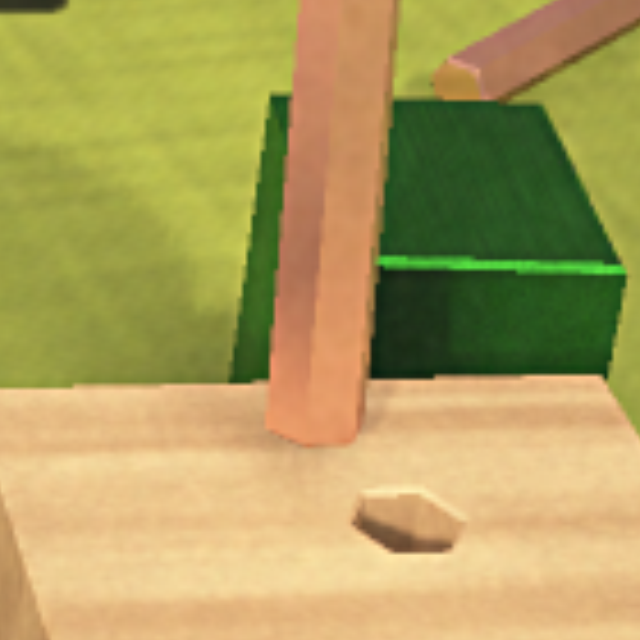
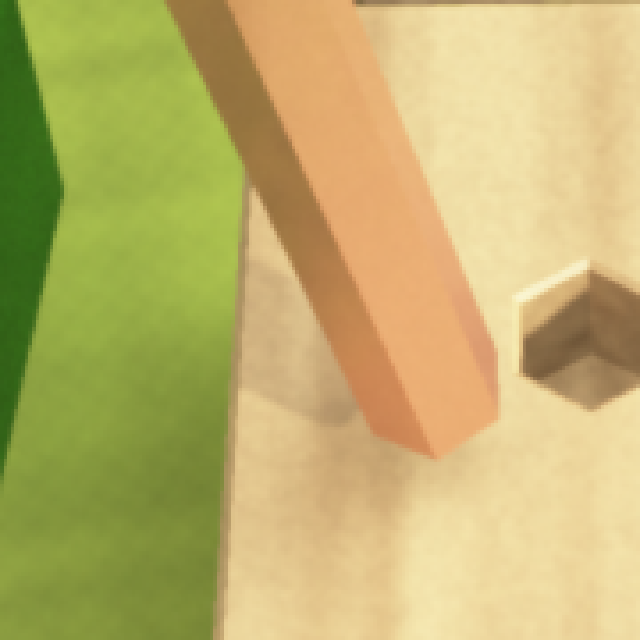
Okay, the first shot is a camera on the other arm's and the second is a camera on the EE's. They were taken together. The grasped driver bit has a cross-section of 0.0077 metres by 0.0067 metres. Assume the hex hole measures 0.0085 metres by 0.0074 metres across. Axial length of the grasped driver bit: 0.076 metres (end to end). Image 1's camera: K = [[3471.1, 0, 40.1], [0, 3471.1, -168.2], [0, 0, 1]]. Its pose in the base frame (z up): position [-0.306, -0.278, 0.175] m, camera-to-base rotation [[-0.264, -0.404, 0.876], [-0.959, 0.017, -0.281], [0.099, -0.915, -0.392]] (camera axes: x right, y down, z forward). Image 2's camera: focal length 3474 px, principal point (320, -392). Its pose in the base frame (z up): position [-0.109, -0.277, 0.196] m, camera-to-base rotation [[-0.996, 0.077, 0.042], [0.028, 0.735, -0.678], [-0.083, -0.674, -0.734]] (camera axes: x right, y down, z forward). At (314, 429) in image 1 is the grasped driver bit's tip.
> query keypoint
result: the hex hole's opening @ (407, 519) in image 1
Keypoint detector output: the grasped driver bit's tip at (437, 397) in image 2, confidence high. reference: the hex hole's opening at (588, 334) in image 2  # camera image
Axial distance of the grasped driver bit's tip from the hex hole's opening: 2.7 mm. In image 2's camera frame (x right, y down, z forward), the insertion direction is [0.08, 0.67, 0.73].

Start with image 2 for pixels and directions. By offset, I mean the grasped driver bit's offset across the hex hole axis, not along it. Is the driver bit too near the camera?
Yes

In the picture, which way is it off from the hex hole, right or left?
left

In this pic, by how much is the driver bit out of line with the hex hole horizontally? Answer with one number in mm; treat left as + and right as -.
+8.2 mm

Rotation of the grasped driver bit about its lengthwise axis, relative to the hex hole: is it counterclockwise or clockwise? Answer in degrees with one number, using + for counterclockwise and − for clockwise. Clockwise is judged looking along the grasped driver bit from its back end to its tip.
2.3
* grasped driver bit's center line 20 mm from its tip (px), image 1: (335, 175)
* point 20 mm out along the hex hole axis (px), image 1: (447, 282)
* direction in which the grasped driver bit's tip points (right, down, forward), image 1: [-0.06, 0.97, 0.24]
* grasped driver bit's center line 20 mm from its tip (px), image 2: (344, 190)
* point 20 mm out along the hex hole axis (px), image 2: (578, 121)
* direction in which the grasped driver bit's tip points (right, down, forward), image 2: [0.24, 0.66, 0.71]
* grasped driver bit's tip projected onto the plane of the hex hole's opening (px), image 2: (440, 423)
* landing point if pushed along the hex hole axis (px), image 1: (309, 460)

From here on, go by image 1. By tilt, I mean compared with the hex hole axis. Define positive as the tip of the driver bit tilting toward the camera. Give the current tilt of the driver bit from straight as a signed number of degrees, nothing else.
8.6
